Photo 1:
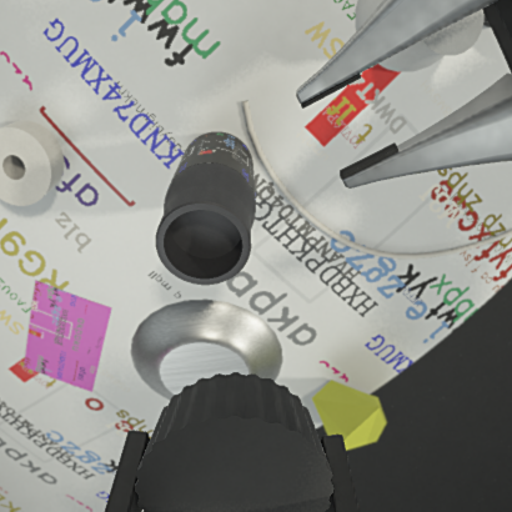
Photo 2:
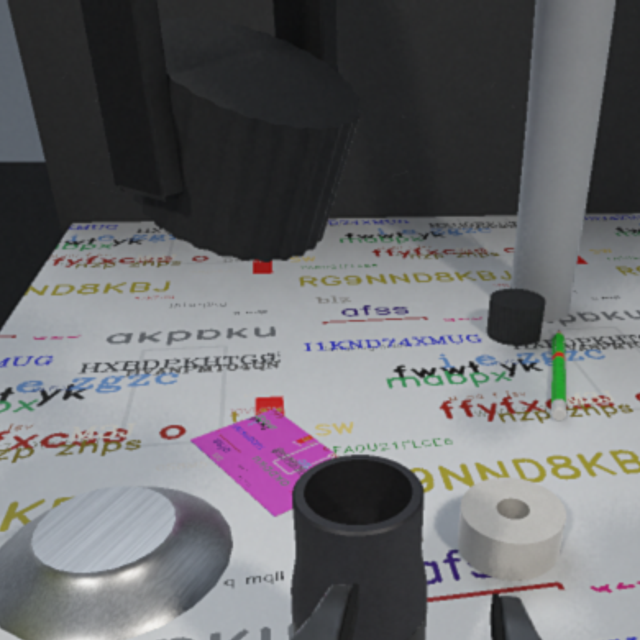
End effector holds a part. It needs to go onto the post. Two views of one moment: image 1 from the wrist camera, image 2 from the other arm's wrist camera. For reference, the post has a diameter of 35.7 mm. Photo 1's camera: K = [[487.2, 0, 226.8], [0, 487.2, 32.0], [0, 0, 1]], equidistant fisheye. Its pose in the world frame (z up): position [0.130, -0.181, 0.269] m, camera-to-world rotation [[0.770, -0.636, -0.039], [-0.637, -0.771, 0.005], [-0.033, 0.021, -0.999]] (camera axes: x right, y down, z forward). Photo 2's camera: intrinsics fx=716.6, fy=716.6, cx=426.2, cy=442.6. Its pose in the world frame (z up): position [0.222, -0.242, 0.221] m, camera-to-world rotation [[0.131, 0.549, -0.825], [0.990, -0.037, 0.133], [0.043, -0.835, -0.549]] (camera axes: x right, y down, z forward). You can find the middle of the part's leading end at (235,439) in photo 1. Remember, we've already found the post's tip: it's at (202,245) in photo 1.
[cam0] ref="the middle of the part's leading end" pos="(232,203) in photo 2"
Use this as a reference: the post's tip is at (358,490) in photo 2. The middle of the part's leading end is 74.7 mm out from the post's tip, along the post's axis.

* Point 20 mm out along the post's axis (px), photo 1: (198,271)
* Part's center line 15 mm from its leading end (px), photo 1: (234,466)
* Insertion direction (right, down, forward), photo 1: [0.03, -0.02, 1.00]
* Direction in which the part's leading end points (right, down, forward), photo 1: [0.02, 0.35, 0.94]
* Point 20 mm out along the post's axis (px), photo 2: (357,427)
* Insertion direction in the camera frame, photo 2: [-0.04, 0.83, 0.55]
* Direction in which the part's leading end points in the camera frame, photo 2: [-0.35, 0.65, 0.67]
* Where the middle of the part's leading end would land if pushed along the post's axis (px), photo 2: (261,486)
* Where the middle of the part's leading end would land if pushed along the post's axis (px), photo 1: (239,296)
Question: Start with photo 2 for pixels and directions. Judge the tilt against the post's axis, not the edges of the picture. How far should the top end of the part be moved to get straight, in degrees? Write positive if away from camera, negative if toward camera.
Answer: +15°
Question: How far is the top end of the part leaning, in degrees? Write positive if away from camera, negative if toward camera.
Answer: -15°
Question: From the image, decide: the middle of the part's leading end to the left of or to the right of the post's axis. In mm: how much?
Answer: 26 mm left
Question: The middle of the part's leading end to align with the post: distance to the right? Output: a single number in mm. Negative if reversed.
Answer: 26
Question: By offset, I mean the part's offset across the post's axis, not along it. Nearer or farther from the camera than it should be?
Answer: farther
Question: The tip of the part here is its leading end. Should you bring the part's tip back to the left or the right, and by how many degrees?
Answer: The right, 16°
